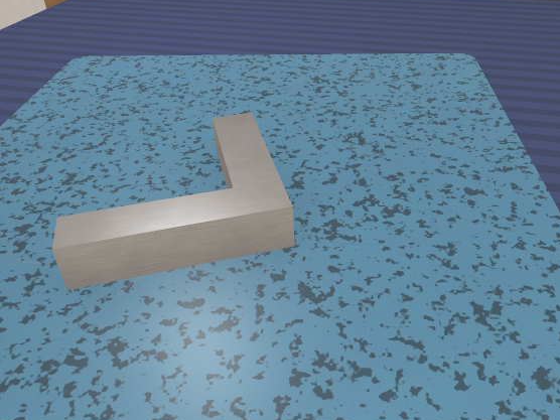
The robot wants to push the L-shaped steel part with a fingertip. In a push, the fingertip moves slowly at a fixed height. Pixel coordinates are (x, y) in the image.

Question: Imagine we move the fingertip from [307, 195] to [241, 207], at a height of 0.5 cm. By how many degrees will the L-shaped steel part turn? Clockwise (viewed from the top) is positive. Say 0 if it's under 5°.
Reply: 0

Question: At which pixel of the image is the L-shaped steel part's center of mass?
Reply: [211, 199]

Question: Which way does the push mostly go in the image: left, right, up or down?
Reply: left
